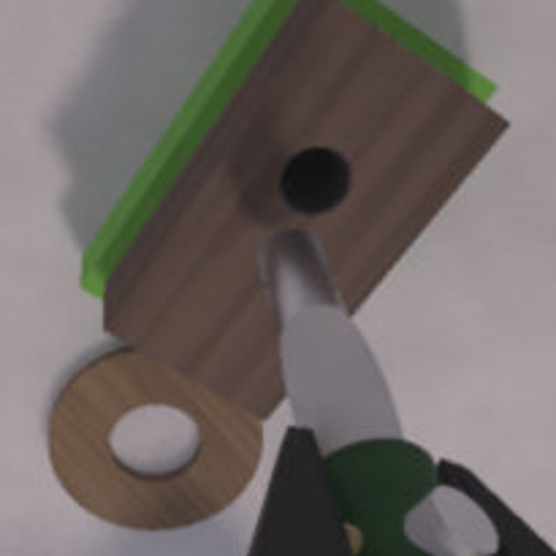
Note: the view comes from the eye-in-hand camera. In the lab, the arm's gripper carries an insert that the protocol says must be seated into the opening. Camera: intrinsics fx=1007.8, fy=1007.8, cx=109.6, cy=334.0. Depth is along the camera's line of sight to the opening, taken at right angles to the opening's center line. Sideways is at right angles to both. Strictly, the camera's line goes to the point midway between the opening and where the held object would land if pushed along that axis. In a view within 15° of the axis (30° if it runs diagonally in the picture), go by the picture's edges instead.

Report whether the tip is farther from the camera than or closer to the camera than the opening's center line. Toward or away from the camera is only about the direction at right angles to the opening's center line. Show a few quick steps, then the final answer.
Tip at (289, 254), opening at (315, 181)
Gap along the axis ≈ 10.2 mm
Pushed straight in, it lands at (281, 234)
Its miss has a component of 32.8 px farther from the camera
Scale that way ≈ 4.84 px/mm
Offset = 32.8 / 4.84 = 6.8 mm
Answer: farther

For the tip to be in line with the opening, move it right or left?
right

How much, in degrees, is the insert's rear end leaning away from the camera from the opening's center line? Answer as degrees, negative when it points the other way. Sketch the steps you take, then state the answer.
If it were straight, the insert would be seen about 25° from end-on
It's seen about 38° from end-on
Its rear end leans 38 - 25 = 13° farther from the camera, so its tip points closer to the camera
Answer: 13
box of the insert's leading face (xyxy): [259, 229, 319, 278]
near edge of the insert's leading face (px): (278, 232)
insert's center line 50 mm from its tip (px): (357, 452)
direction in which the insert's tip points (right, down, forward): [-0.06, -0.64, 0.76]
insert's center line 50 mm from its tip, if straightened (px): (344, 391)
